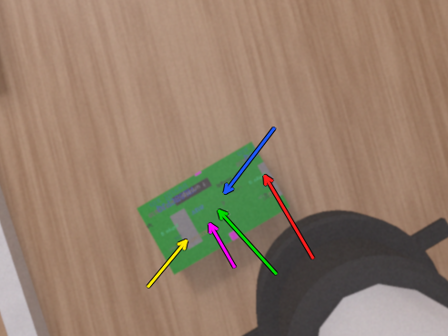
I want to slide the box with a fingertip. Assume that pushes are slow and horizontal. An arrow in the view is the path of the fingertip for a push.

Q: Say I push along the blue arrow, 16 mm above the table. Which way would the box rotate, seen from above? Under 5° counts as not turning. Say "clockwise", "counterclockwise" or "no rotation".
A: no rotation
